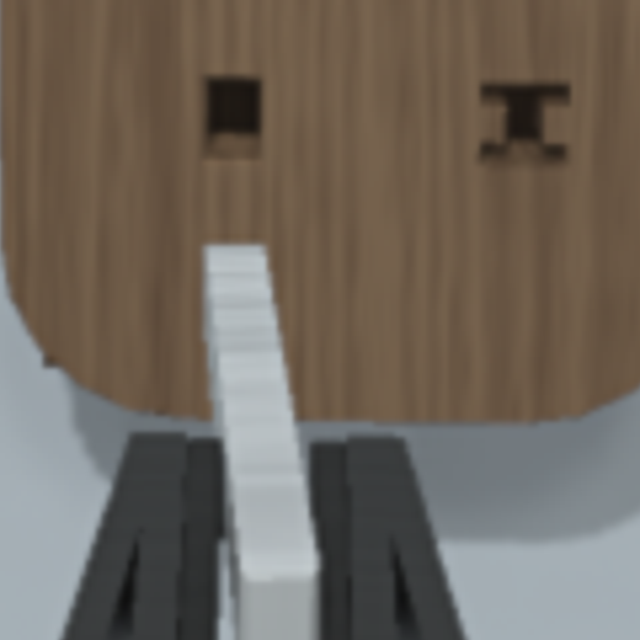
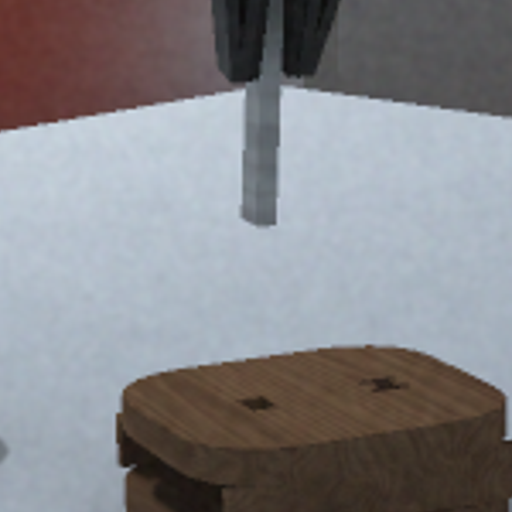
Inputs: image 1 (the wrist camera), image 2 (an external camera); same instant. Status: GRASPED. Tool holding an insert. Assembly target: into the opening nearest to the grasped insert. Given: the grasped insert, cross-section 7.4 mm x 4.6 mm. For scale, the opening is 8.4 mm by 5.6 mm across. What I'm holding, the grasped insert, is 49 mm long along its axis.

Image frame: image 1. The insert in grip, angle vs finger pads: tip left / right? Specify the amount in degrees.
Left, 4 deg

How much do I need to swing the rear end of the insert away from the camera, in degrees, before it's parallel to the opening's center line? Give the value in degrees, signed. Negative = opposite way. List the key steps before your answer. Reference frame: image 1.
Tip at (234, 285)
30 mm back along its center line: (257, 467)
If it were straight, that would be at (224, 475)
The difference has a component of 9.0 px toward the camera
At about 13.79 px/mm, that's 9.0 / 13.79 = 0.7 mm
Its rear end leans asin(0.7 / 30) = 1° that way, so its tip points away from the camera
Final answer: 1

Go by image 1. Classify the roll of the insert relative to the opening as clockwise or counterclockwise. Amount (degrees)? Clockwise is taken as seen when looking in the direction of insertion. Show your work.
Across its tip, its midline runs from (211, 286) to (256, 285)
Matched to the opening, that would run from (211, 286) to (256, 285)
So it's rolled about 0°
Final answer: 0 deg

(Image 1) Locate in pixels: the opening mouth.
(232, 120)

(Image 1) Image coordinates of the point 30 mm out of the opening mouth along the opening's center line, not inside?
(224, 244)

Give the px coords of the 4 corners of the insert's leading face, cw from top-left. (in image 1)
(212, 248), (256, 248), (255, 322), (211, 323)

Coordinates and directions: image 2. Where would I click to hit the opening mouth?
(258, 403)

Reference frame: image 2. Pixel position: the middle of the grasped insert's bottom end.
(258, 223)

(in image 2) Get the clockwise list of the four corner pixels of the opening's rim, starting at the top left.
(238, 400), (263, 396), (279, 406), (254, 410)

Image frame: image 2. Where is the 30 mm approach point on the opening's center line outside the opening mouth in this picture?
(254, 260)

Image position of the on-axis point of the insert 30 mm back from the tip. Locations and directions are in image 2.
(263, 75)

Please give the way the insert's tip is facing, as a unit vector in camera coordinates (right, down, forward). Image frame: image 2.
[-0.04, 0.99, 0.15]

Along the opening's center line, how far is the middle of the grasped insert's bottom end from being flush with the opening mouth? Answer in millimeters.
37.6 mm

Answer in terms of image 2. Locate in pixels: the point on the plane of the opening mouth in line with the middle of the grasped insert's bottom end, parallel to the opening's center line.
(263, 403)

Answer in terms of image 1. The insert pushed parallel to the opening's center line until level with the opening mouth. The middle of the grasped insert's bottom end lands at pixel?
(242, 123)

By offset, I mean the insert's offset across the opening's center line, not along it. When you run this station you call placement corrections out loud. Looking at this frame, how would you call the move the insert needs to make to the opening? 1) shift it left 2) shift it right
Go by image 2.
1

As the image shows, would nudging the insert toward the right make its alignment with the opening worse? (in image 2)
Yes
